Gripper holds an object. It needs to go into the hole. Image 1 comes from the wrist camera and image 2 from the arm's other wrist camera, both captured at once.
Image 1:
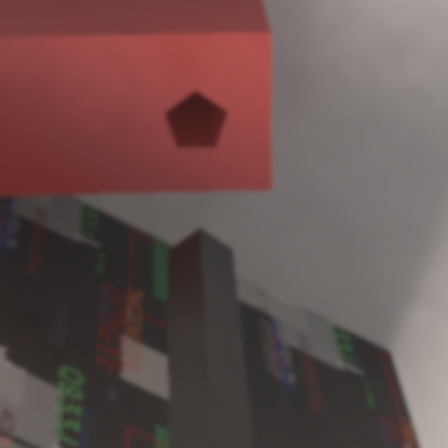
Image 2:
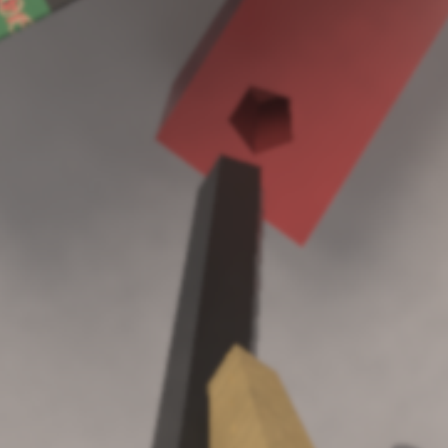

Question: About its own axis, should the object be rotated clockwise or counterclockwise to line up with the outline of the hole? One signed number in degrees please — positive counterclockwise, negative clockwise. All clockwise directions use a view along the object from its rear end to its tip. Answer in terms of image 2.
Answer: 0
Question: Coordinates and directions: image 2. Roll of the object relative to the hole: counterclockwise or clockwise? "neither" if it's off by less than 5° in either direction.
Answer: neither
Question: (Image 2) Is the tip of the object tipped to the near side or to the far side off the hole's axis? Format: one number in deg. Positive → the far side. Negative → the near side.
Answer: 0
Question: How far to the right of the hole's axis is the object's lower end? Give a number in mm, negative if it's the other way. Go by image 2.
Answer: -3.2
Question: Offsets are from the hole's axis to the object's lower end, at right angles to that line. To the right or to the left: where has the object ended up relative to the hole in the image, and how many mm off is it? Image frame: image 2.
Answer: To the left, 3.2 mm
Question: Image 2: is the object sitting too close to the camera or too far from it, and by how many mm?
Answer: too close to the camera, 2.5 mm
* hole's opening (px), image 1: (196, 121)
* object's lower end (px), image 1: (200, 258)
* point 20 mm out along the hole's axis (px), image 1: (200, 176)
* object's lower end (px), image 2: (233, 188)
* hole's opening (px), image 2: (262, 119)
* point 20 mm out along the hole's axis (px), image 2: (258, 164)
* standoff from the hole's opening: 37.3 mm
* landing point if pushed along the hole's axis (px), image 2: (245, 101)
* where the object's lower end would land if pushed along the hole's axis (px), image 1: (191, 143)
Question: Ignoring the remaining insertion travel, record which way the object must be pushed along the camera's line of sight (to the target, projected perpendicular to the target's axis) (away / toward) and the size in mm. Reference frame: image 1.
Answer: Toward, 4.0 mm
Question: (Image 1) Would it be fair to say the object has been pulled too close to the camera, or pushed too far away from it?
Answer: pushed
